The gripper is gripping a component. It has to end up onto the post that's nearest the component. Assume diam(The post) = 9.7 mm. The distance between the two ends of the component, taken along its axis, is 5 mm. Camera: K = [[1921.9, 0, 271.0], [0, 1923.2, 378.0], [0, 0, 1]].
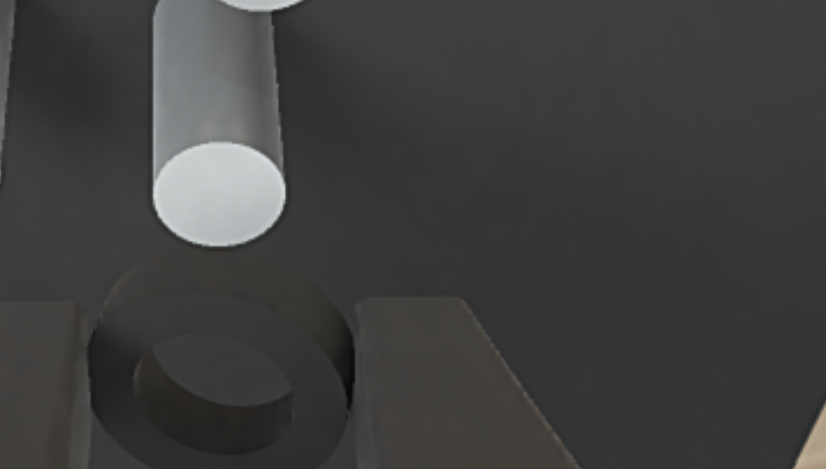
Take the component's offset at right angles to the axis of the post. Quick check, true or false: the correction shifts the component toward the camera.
False
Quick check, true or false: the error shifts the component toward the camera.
True
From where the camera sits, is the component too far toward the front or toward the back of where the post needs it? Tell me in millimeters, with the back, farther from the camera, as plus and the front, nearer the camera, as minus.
-4.2 mm
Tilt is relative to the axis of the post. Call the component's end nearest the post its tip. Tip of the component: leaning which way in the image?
Right
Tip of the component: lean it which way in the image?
Left
